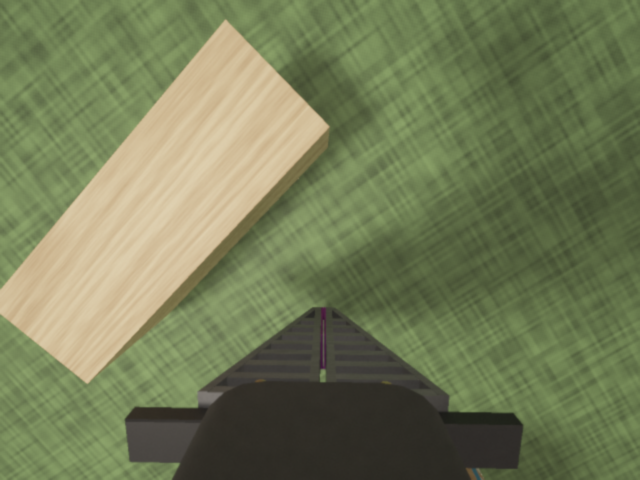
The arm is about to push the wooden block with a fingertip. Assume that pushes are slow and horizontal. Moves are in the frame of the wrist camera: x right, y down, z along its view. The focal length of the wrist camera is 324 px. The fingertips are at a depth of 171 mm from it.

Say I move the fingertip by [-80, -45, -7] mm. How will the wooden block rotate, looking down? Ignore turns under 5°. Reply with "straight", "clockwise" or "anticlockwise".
clockwise
